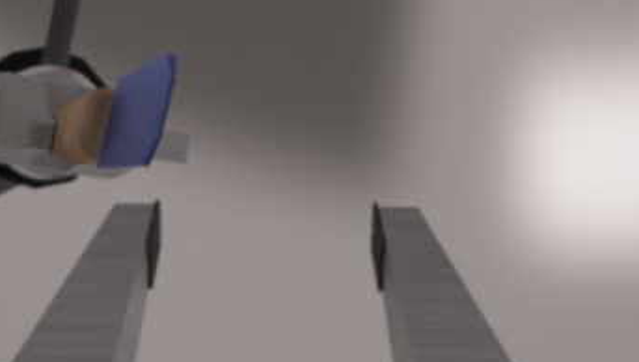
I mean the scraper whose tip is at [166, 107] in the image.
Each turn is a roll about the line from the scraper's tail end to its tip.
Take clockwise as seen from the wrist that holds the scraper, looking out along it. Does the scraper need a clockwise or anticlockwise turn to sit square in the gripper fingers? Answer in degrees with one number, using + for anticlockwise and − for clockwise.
-4
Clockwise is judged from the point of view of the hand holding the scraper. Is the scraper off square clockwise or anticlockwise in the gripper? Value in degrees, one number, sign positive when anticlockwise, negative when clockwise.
+4
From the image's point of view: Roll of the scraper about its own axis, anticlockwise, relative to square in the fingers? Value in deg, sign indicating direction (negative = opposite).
-4
